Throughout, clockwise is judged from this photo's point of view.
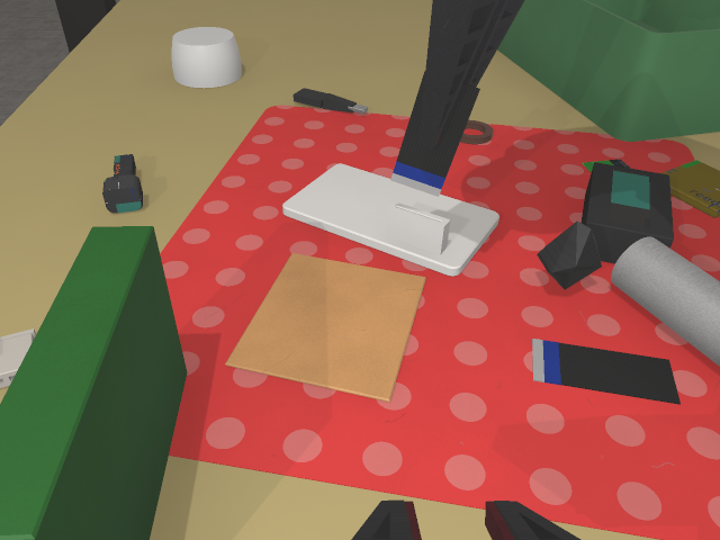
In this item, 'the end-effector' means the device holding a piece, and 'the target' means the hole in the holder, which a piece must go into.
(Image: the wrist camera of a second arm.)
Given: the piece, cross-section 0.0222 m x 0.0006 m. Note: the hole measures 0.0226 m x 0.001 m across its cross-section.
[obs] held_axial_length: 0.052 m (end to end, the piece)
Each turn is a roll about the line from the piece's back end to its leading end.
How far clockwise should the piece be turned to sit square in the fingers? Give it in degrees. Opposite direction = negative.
+21
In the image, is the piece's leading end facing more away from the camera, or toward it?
Away
